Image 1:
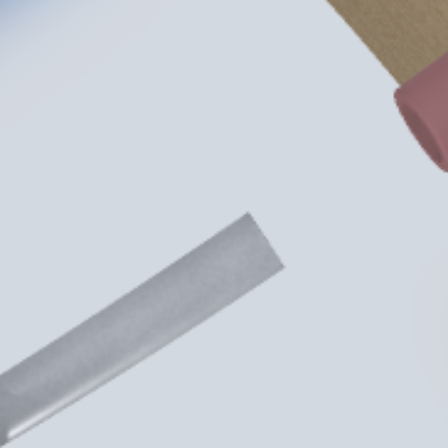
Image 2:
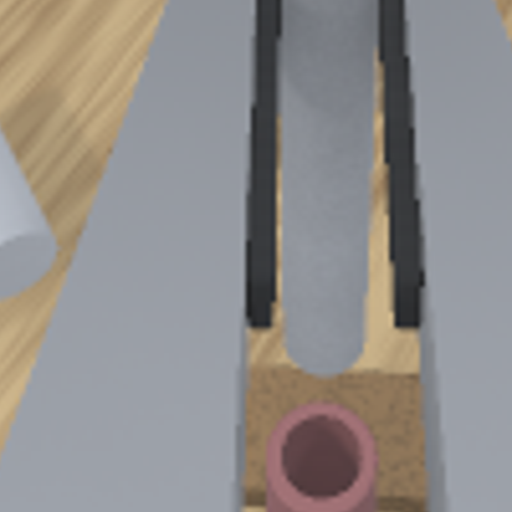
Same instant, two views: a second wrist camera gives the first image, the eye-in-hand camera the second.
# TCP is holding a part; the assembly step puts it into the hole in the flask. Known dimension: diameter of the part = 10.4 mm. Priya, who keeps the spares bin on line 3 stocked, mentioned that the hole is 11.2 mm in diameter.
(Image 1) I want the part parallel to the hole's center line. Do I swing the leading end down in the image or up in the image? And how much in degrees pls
0°
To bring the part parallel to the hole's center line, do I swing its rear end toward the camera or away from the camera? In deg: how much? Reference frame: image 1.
0°
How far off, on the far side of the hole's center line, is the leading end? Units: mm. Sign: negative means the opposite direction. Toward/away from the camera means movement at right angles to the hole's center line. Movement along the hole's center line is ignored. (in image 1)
0.0
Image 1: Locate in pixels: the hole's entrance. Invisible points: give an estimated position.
[421, 132]
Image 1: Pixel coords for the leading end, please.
[266, 239]
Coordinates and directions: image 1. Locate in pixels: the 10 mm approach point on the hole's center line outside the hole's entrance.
[370, 169]
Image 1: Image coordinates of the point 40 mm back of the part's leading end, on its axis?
[58, 375]
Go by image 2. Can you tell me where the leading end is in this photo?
[324, 335]
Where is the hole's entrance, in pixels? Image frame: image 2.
[321, 456]
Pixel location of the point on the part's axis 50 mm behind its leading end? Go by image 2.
[328, 79]
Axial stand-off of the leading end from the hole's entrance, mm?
29.8 mm
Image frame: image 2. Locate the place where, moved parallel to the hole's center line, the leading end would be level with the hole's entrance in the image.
[323, 455]
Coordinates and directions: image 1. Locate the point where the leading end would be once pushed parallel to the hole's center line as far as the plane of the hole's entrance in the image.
[420, 131]
